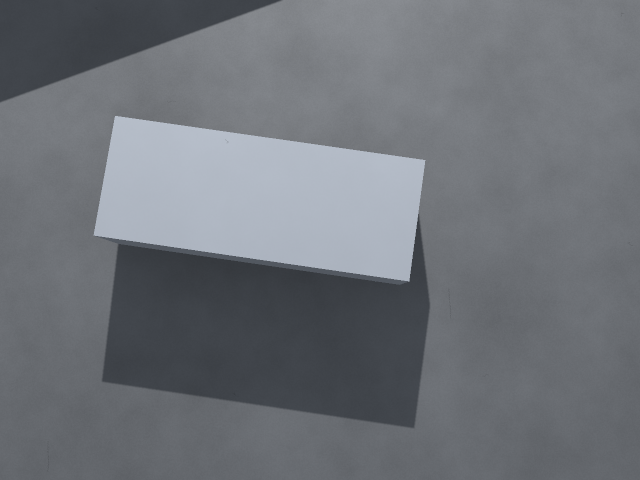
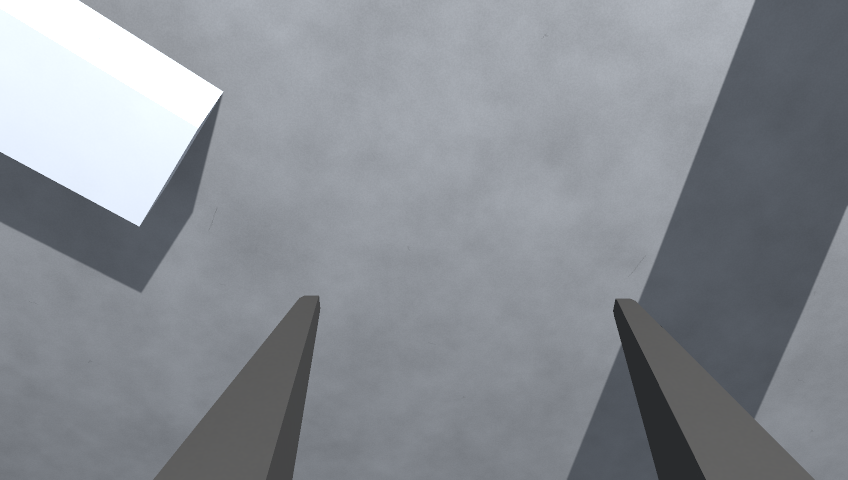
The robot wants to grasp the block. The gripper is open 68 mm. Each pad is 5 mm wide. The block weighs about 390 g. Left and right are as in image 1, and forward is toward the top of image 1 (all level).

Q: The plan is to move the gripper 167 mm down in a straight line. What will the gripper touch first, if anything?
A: Nothing
